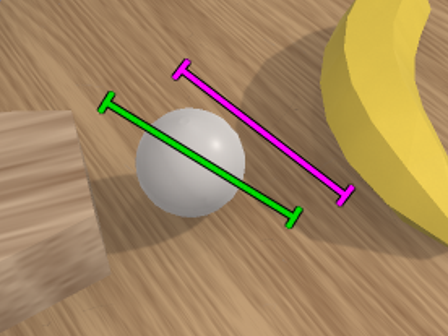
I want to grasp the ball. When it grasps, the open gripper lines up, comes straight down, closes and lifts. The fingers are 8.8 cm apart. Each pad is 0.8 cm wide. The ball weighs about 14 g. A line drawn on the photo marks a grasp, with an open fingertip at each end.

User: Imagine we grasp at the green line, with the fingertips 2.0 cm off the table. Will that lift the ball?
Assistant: Yes
